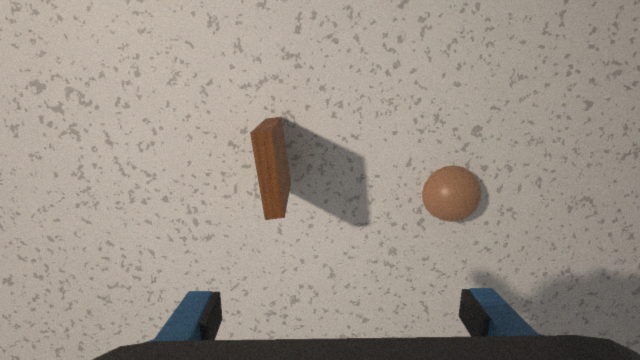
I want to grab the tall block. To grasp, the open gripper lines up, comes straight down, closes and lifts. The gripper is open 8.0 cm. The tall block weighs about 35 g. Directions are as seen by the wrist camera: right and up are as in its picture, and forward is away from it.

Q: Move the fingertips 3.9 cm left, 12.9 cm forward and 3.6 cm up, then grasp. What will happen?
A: It's held firmly, and lifts cleanly.
